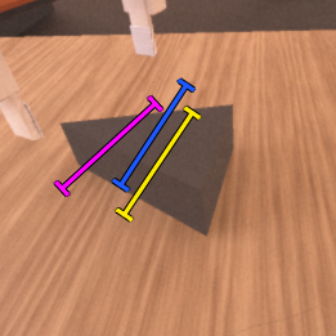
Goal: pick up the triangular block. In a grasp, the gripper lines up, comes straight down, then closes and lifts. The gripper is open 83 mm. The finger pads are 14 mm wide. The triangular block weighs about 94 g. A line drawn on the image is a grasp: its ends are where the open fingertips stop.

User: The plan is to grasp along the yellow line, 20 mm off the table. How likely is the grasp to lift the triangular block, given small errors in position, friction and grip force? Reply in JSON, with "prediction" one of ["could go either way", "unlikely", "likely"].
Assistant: {"prediction": "likely"}
